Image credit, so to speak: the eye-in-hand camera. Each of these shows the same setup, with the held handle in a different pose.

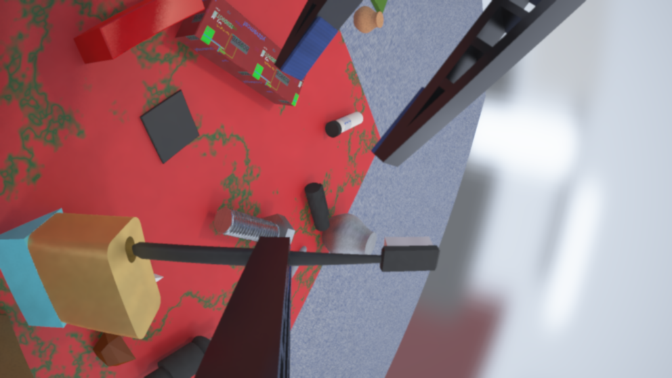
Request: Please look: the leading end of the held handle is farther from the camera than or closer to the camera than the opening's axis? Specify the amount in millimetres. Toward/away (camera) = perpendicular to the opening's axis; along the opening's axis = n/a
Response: 0.2 mm farther
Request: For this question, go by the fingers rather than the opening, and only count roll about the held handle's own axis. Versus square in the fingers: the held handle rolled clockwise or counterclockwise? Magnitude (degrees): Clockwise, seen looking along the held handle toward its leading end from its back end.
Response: 3.6 degrees clockwise
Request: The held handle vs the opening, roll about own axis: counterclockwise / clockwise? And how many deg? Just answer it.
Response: 0.0 degrees
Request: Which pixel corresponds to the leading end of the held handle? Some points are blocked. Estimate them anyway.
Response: (133, 249)
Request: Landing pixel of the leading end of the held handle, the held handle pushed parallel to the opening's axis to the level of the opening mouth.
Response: (131, 249)

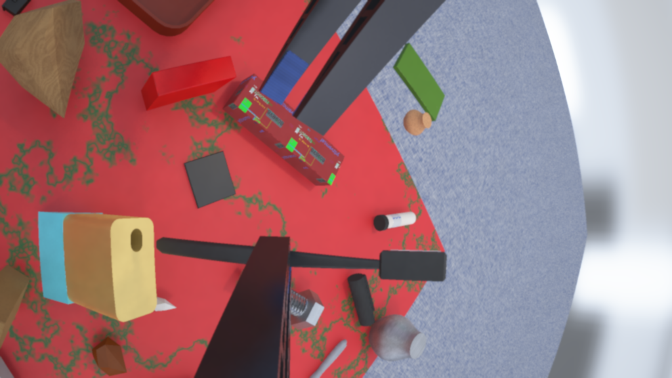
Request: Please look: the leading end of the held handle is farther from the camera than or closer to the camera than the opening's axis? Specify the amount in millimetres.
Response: 1.9 mm closer
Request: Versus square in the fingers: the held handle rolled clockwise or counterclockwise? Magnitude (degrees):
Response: 27.4 degrees clockwise
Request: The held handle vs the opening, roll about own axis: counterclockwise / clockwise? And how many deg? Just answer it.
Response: 0.0 degrees
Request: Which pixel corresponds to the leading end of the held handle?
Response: (158, 244)
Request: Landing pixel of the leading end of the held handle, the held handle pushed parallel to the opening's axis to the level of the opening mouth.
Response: (134, 241)

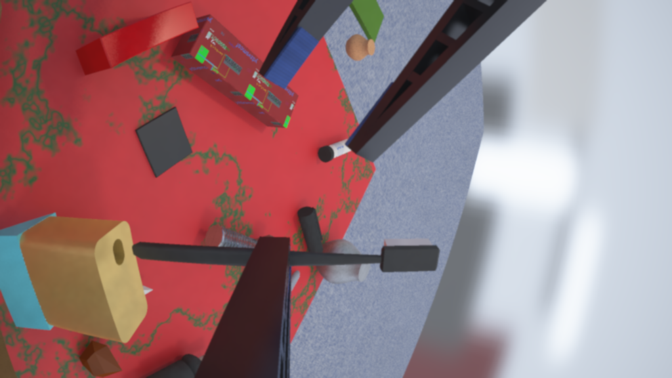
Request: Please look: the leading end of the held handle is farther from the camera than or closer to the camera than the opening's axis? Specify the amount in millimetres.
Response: 0.7 mm closer
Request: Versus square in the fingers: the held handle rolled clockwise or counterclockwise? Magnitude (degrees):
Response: 9.8 degrees clockwise
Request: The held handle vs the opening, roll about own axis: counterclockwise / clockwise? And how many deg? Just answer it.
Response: 0.0 degrees
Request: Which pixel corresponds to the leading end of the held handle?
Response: (133, 249)
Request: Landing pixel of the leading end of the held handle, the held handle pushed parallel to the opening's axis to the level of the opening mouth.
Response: (118, 248)

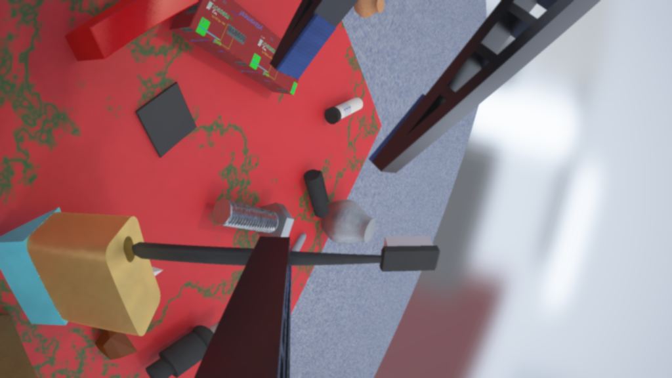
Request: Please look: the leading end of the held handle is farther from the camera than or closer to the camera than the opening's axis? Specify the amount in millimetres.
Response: 0.0 mm
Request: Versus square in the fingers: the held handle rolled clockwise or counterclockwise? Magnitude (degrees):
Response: 0.0 degrees
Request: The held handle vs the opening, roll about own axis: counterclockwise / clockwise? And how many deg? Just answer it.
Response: 0.0 degrees
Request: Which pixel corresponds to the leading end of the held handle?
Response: (133, 249)
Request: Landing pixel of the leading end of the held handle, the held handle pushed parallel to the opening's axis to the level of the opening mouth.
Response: (129, 249)

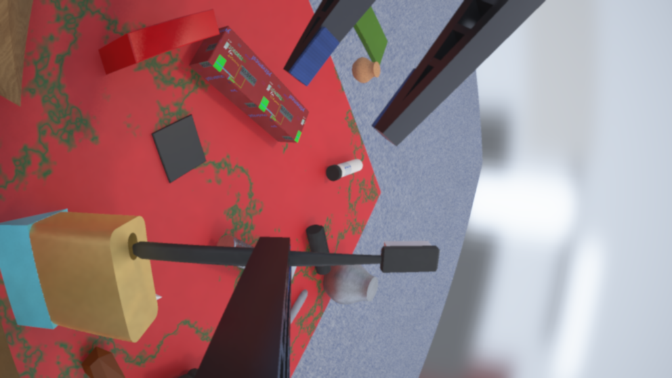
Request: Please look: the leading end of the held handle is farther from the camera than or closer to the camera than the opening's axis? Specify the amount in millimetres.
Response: 0.6 mm farther
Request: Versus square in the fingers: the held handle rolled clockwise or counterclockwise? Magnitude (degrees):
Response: 15.7 degrees clockwise
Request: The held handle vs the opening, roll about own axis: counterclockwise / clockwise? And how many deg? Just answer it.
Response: 0.0 degrees
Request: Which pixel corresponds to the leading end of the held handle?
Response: (134, 249)
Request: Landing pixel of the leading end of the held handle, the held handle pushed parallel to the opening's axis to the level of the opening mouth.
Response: (133, 249)

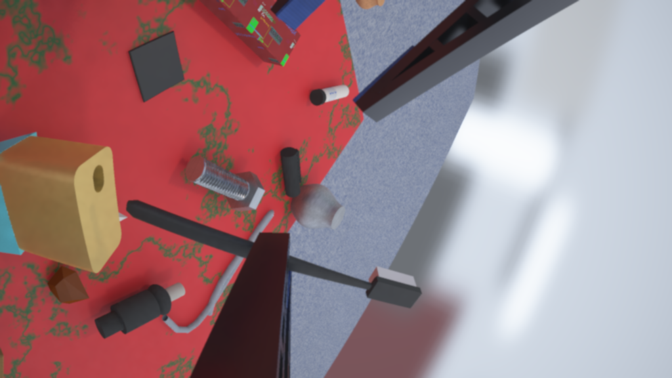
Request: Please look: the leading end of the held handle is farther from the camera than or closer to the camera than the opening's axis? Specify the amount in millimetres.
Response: 5.5 mm closer
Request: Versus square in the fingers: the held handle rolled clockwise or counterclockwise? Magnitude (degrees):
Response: 0.3 degrees counterclockwise
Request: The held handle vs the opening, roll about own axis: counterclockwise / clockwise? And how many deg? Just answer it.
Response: 0.0 degrees
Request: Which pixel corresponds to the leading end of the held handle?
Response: (127, 205)
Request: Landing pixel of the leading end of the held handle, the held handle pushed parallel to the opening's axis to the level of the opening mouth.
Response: (89, 197)

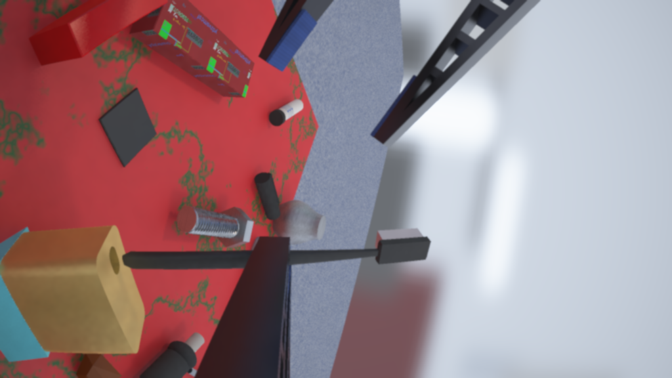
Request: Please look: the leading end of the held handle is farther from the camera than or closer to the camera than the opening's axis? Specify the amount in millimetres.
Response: 0.1 mm closer
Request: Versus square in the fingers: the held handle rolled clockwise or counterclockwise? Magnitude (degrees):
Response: 0.1 degrees clockwise
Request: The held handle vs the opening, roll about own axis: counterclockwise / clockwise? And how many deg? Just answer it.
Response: 1.7 degrees counterclockwise
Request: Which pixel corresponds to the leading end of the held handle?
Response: (123, 260)
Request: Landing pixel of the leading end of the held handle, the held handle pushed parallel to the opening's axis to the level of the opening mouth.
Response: (114, 260)

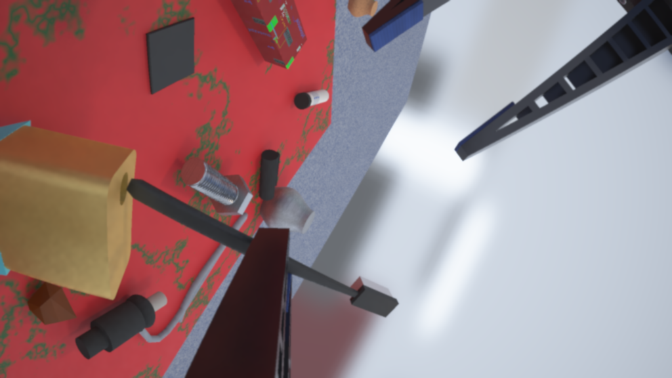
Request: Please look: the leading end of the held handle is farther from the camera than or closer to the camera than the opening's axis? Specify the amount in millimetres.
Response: 2.6 mm farther
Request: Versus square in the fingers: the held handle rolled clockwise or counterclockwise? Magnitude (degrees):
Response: 1.4 degrees clockwise
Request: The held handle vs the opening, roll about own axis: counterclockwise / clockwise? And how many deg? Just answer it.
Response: 2.8 degrees clockwise
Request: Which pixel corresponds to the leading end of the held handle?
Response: (128, 184)
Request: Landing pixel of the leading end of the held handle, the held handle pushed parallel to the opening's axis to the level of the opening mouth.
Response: (126, 183)
